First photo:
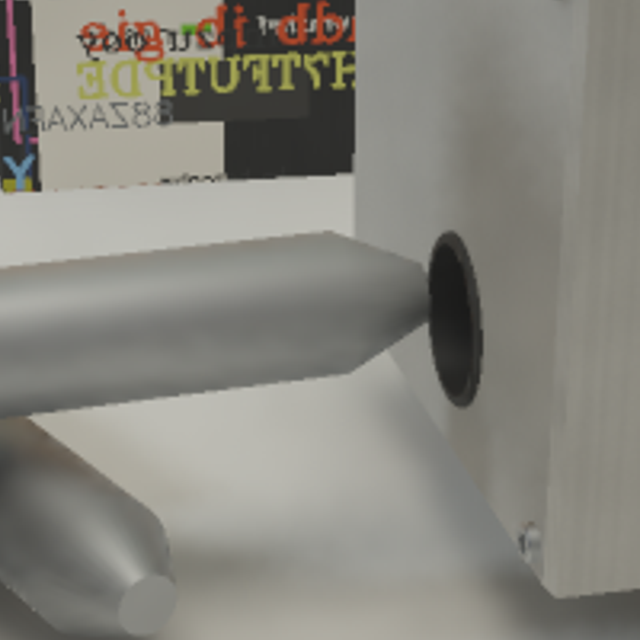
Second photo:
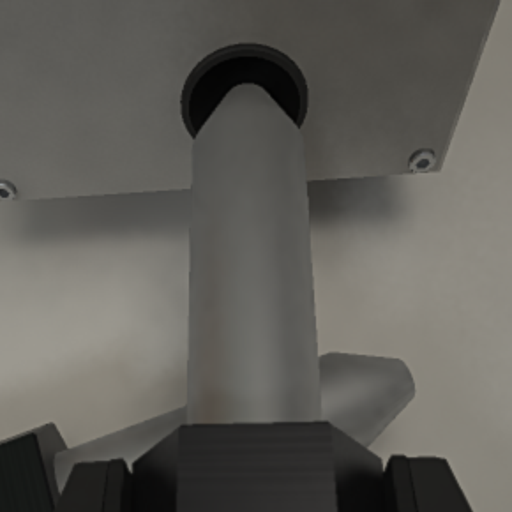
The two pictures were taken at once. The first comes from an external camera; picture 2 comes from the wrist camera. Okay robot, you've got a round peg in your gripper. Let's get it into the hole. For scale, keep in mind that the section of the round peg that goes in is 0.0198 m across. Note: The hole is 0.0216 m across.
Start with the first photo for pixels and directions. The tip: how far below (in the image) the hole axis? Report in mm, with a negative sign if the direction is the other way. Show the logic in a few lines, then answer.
Tip at (421, 292), hole at (449, 320)
Gap along the axis ≈ 4.3 mm
Pushed straight in, it lands at (451, 290)
Its miss has a component of 29.6 px toward the top of the picture
Scale that way ≈ 7.19 px/mm
Offset = 29.6 / 7.19 = 4.1 mm
Answer: -4.1
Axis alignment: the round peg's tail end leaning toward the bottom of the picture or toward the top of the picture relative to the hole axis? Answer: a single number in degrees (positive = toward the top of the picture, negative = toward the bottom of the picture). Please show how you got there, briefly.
Tip at (421, 292)
50 mm back along its center line: (57, 336)
If it were straight, that would be at (56, 320)
The difference has a component of 15.9 px toward the bottom of the picture
At about 7.59 px/mm, that's 15.9 / 7.59 = 2.1 mm
Its tail end leans asin(2.1 / 50) = 2° that way, so its tip points toward the top of the picture
Answer: -2
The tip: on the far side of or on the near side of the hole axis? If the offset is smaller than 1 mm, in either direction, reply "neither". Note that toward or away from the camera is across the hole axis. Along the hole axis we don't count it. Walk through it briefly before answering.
The first photo: tip at (421, 292), hole at (449, 320)
The second photo: tip at (246, 104), hole at (244, 110)
Let g be the gap along the axis, d the offset away from the first photo's camera, and s the offset downward in the first photo
s ≈ -4.1 mm
In the first photo it looks 3.5 mm out along the axis: 0.96 g + 0.27 d = 3.5
In the second photo it looks 0.5 mm across the axis (right is positive): -0.91 d + 0.41 s = 0.5
Solving: g = 4.3 mm, d = -2.4 mm
Answer: Near side
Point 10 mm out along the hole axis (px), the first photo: (380, 325)
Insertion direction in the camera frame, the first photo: [0.95, -0.10, 0.28]
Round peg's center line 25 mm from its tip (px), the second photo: (249, 215)
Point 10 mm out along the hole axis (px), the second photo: (244, 148)
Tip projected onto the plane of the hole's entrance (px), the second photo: (246, 87)
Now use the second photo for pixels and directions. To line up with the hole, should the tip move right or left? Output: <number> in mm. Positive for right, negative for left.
-0.5
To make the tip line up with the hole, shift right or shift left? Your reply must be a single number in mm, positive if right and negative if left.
-0.5
